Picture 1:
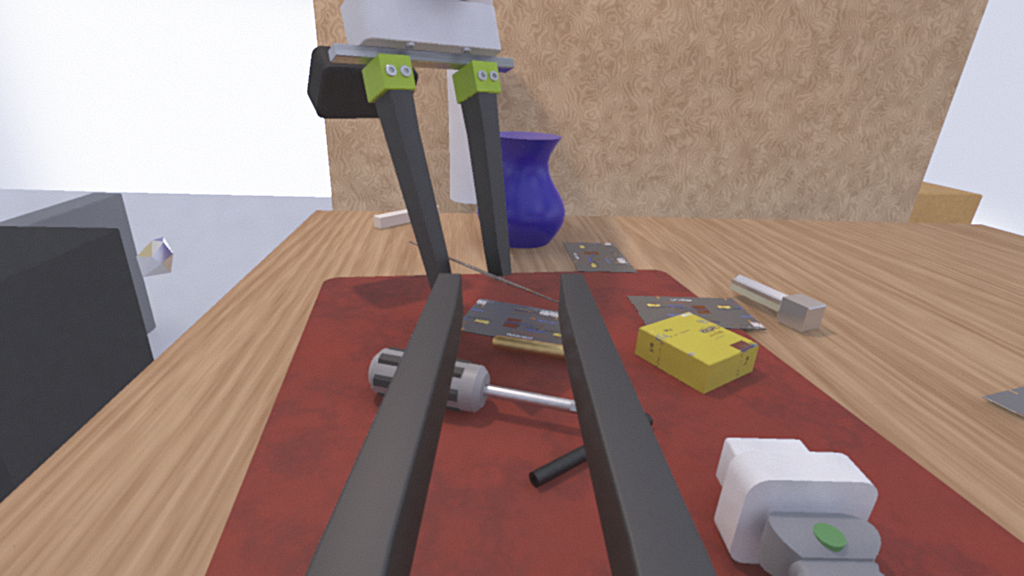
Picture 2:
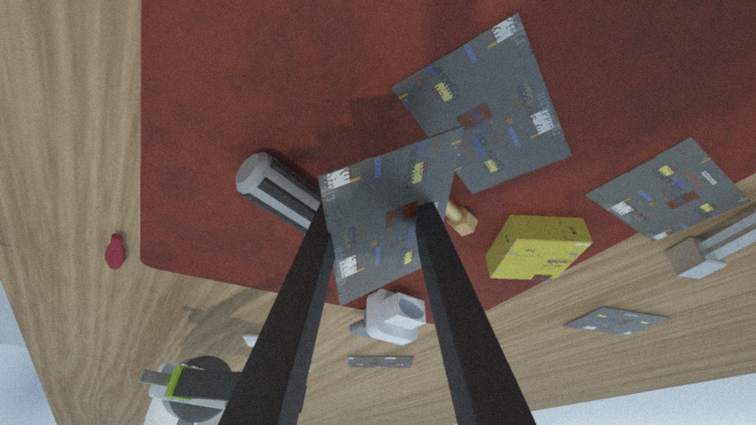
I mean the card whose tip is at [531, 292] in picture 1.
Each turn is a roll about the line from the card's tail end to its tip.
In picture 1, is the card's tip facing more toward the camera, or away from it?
Toward

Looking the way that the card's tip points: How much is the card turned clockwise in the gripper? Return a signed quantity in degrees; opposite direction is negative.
-28
